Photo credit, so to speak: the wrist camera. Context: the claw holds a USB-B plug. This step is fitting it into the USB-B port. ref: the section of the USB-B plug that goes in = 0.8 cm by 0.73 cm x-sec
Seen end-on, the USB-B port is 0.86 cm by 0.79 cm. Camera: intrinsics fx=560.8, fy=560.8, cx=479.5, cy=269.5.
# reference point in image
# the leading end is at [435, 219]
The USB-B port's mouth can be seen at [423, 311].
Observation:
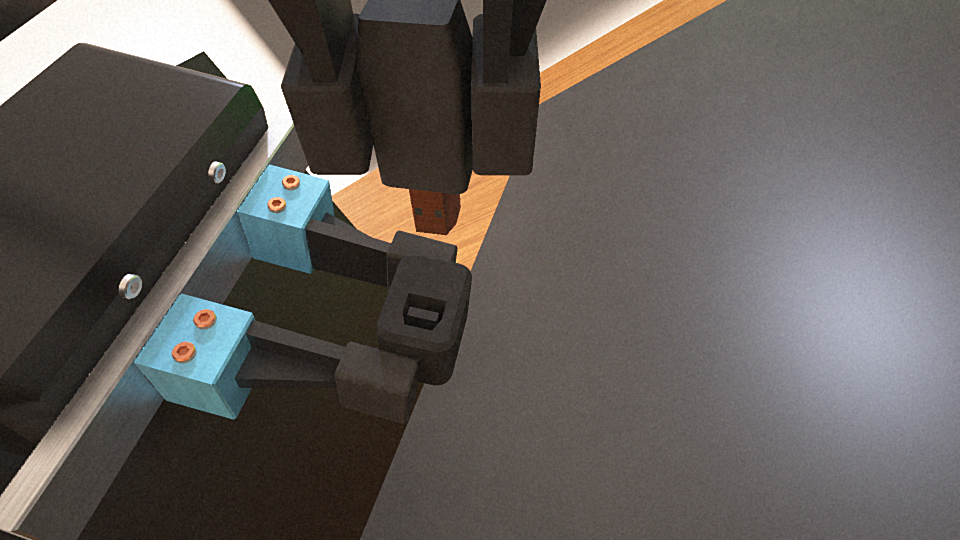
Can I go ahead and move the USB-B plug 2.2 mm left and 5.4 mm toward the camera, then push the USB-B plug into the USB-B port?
No. Tilt the USB-B plug's tail end 6° right, pivoting on its leading end. Then make that move, and push it straight in.

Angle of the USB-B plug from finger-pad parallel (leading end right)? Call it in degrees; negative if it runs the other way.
+1

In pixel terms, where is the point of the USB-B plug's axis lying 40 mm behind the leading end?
[410, 6]

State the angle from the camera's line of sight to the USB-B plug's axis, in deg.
43°

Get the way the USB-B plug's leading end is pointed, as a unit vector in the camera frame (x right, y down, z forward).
[0.02, 0.61, 0.79]

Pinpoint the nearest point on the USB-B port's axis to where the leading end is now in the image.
[423, 242]

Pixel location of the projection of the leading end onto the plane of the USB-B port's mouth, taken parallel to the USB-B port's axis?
[433, 291]

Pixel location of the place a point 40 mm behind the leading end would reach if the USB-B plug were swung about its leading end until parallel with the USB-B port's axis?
[442, 12]
